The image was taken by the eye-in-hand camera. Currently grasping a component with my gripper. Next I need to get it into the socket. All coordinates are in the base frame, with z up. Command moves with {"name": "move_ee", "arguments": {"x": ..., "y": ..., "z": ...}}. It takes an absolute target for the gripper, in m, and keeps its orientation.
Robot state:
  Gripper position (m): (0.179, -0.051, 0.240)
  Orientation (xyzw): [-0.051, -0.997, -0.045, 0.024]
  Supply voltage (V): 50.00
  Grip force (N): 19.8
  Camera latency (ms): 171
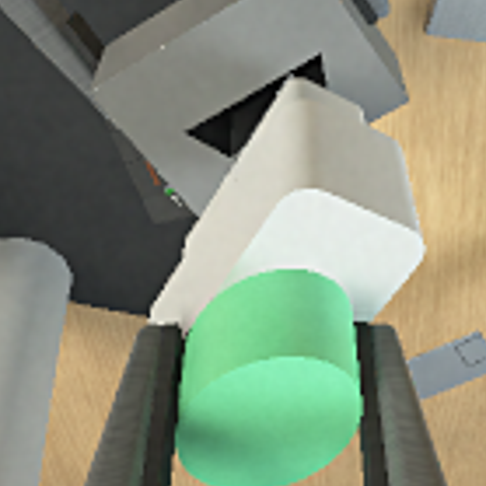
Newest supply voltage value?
50.00 V

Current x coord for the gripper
0.179
